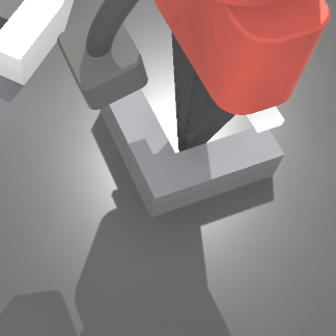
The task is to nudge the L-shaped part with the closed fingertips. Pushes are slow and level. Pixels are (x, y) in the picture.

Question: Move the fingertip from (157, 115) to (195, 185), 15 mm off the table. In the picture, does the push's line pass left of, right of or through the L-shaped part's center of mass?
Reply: Through it

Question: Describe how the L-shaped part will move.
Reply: It slides along with almost no turn.
